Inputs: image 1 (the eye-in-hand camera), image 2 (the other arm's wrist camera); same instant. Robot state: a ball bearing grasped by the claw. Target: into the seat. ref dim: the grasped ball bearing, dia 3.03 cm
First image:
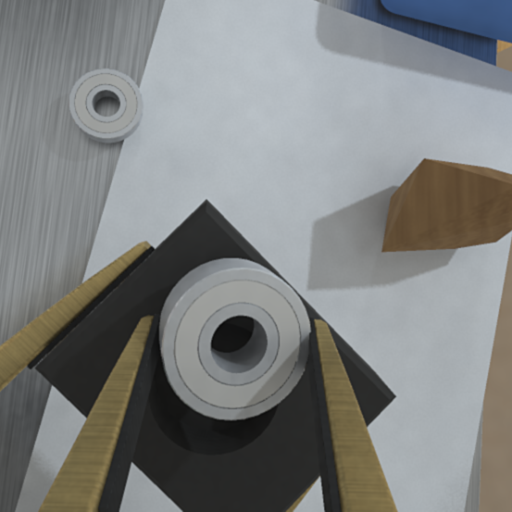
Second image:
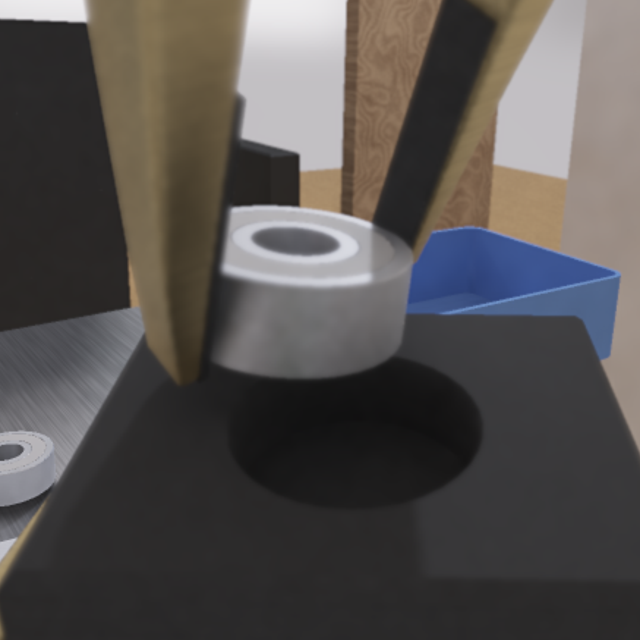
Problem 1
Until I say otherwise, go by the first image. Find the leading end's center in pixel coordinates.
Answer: [228, 326]
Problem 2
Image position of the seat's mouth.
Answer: [215, 388]
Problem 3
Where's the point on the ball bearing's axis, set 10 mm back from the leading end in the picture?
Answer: [237, 341]
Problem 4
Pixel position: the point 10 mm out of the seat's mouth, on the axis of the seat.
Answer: [215, 408]
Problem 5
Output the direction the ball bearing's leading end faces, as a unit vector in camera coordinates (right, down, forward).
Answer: [-0.23, -0.01, 0.97]
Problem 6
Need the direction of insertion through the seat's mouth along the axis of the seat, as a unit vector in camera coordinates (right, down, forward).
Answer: [-0.09, 0.00, 1.00]
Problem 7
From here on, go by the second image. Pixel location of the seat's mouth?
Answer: [355, 420]
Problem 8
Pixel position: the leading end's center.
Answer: [288, 322]
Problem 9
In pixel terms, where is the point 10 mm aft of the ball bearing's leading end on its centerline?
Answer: [295, 251]
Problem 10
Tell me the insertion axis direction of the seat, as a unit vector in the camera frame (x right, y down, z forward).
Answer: [-0.01, 0.90, 0.43]
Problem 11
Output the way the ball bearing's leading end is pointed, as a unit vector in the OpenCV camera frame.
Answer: [-0.12, 0.93, 0.34]
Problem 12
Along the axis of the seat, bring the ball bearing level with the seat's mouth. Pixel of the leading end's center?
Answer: [290, 360]
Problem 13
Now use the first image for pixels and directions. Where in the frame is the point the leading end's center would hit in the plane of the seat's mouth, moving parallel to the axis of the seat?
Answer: [227, 319]
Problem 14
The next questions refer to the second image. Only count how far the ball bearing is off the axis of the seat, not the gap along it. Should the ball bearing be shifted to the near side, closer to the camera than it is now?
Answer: Yes
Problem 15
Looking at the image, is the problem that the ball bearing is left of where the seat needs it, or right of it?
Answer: It's left of it.
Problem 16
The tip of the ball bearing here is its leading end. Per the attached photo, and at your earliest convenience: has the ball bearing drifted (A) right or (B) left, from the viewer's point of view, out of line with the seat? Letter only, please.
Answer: B
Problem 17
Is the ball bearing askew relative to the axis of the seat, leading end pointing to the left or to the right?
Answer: Left
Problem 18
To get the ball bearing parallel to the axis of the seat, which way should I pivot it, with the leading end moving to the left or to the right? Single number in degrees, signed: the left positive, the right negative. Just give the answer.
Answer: -7
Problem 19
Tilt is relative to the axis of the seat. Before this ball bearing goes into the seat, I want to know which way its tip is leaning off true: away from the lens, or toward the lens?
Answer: Toward the lens
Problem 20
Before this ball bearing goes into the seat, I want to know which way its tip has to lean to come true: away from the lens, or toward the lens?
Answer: Away from the lens
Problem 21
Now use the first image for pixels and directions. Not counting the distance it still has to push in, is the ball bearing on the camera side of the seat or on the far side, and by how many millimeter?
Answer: On the camera side, 15.7 mm.
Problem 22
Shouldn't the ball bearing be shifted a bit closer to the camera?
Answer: No
